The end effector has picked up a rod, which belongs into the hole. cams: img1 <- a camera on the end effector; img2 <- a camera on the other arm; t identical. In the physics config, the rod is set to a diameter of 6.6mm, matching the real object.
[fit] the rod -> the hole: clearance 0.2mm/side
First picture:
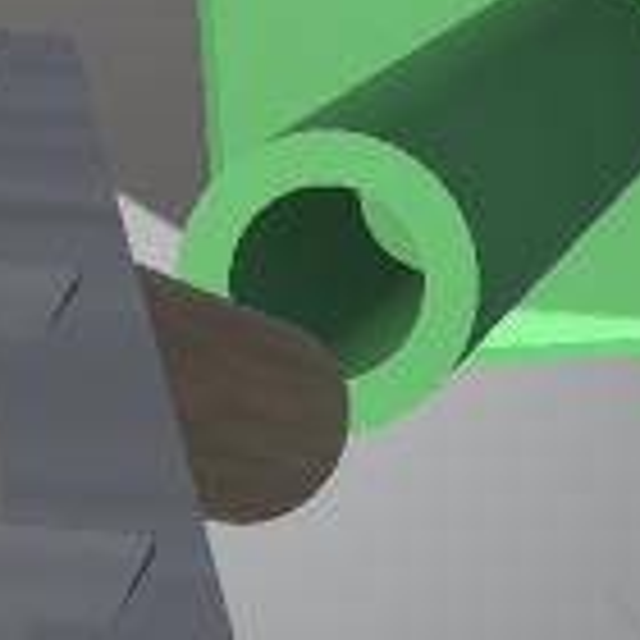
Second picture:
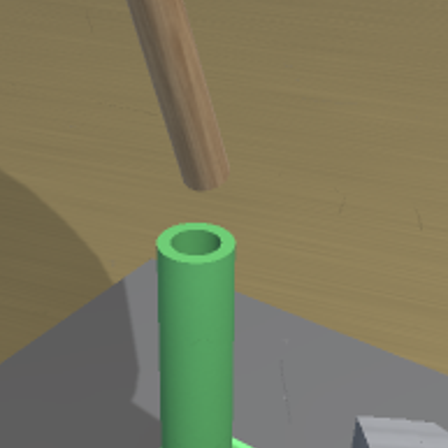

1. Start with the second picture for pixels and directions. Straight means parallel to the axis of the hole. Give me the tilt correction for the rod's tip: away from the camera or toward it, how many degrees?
Toward the camera, 14°

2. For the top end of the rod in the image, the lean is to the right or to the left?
left

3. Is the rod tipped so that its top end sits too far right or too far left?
left

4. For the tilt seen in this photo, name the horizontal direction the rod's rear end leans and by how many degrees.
Left, 12°

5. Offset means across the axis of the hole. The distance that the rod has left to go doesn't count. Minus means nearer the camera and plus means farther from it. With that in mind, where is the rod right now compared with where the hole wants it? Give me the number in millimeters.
+1.9 mm

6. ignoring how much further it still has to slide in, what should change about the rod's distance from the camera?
make it closer

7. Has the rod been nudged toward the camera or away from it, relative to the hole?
Away from it

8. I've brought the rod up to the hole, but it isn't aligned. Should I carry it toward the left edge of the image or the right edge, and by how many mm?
The left edge, 1.5 mm

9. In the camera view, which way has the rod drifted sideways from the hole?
To the right

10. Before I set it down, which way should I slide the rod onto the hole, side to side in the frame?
Left
